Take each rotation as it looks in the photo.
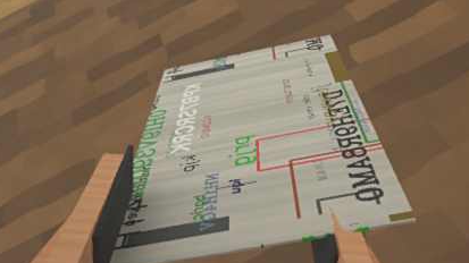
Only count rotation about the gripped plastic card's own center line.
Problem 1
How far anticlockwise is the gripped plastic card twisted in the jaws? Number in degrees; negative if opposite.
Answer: 17.3
